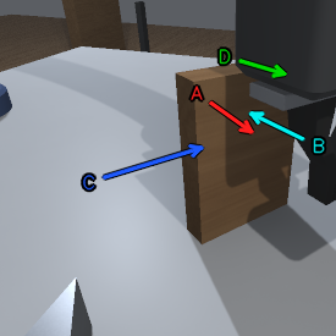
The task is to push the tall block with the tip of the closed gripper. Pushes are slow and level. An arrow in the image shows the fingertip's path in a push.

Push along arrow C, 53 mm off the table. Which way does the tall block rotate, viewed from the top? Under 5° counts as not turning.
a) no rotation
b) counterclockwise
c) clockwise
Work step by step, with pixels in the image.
The push goes from (104, 177) to (200, 148).
In the image, it goes mostly right.
The center of mass is at (241, 150). Projected to the push's height, it's at (242, 135).
The push's line passes through the center of mass.
Pushing right, through the center of mass, slides it with almost no turn.
Answer: a
